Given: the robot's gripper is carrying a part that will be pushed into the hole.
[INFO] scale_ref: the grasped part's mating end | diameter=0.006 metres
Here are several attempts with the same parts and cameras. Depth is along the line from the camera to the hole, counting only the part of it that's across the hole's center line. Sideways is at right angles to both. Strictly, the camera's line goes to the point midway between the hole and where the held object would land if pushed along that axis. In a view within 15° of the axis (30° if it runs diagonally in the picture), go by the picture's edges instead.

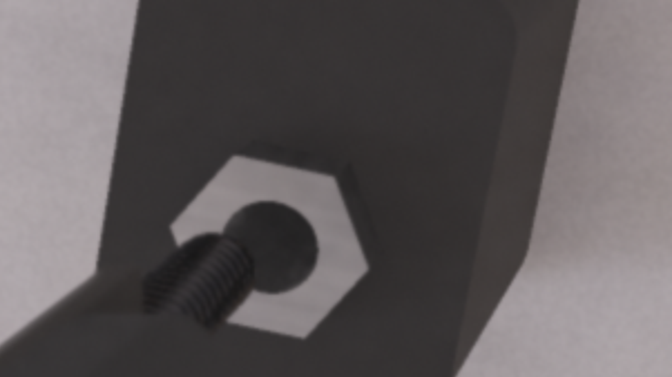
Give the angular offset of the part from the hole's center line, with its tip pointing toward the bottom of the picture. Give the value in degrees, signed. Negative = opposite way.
0

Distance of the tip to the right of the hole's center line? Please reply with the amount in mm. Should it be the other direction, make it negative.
0

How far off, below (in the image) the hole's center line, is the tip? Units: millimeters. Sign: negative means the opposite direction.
-2

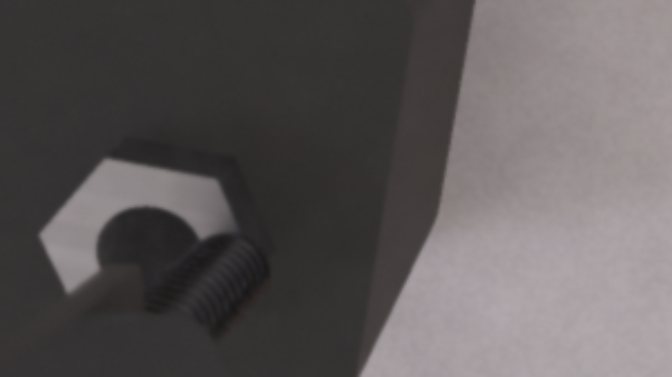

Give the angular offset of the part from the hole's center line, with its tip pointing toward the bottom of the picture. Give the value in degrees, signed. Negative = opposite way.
6

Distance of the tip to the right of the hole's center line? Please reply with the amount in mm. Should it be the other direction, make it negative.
6

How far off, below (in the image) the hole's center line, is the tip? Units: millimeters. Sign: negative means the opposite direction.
0

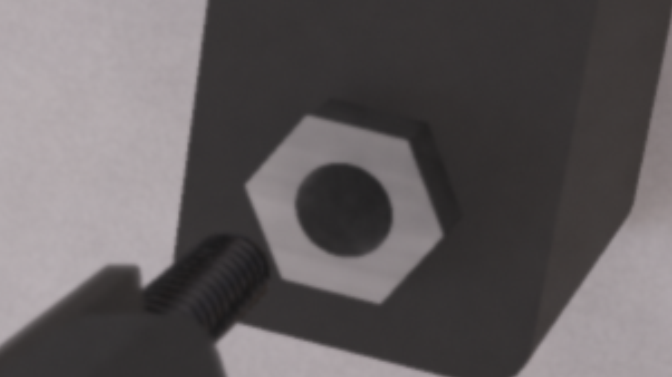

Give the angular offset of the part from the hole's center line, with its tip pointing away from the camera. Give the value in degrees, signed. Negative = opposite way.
7

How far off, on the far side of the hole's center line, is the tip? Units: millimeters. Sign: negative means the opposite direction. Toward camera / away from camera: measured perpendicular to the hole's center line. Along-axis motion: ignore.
5

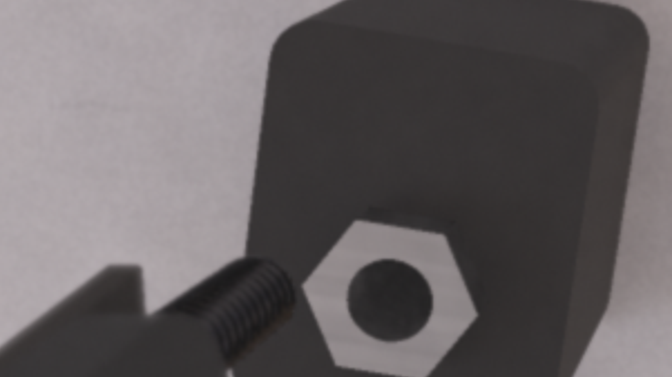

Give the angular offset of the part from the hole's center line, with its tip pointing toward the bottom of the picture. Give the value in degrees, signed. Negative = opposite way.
2

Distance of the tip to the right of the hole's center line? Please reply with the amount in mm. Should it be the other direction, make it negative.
-1

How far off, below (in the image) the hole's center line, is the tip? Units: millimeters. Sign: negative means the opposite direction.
-10

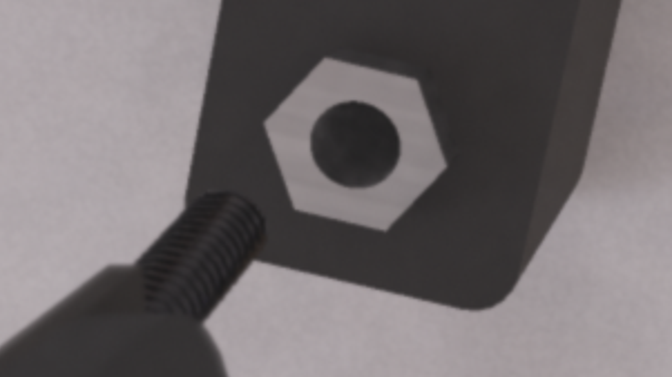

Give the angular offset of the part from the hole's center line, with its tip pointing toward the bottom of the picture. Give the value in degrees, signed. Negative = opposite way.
-6

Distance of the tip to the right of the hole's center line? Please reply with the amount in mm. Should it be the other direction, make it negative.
-2

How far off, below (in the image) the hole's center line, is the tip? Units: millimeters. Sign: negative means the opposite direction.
0

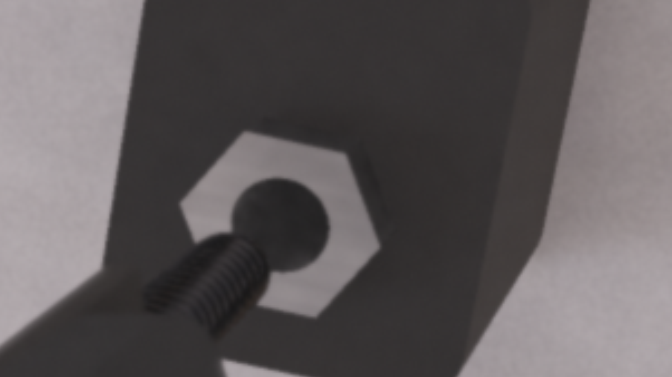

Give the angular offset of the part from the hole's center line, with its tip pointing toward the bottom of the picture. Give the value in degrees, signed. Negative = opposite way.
0

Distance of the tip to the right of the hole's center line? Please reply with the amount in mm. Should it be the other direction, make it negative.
0

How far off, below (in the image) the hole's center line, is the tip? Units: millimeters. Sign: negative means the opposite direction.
0

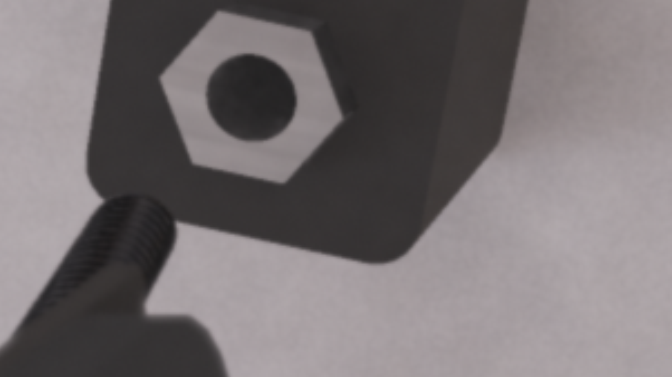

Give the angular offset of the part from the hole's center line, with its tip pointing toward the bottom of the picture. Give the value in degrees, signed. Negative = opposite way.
-6

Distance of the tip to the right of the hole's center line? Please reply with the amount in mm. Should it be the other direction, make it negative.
0

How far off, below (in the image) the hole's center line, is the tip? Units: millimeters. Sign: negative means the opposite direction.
4
